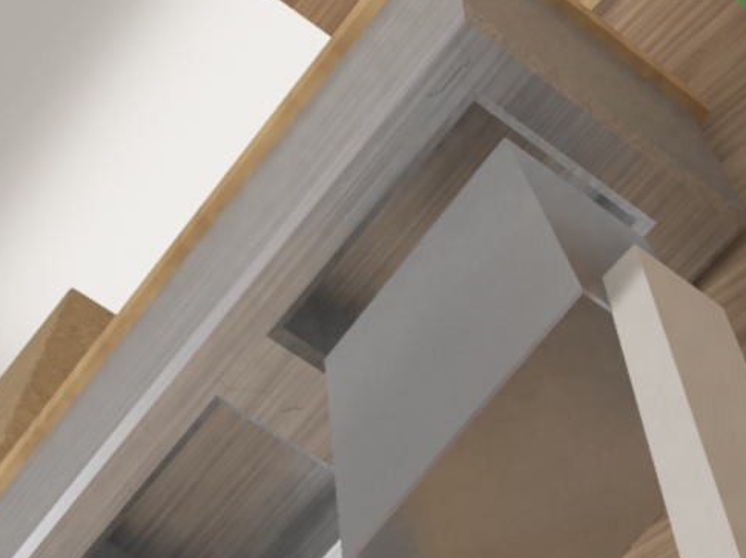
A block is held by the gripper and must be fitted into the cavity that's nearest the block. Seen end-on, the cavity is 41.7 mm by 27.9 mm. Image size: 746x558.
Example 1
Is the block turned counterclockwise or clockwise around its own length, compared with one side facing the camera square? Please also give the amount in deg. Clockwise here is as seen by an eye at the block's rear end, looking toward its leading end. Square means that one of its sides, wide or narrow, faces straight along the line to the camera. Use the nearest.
34 degrees counterclockwise
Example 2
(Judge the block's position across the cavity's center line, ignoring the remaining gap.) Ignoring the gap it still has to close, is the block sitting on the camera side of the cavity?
Yes
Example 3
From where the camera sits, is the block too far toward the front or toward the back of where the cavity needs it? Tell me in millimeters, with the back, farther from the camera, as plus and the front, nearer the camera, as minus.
-4 mm
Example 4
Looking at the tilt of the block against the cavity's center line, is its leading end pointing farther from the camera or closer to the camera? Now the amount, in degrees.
3 degrees farther
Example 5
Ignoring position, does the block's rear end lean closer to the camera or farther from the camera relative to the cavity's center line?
Closer
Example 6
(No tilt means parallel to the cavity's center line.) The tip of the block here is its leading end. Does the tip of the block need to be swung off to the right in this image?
Yes.
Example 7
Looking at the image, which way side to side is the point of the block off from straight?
Left
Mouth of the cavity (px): (457, 280)
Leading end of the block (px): (482, 298)
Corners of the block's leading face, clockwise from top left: (504, 135), (643, 236), (462, 446), (324, 358)
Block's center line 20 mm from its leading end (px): (507, 372)
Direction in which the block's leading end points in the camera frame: [-0.08, -0.39, 0.92]
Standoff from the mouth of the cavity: 13 mm
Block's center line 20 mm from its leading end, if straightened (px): (495, 382)
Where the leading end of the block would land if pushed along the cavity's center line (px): (475, 253)
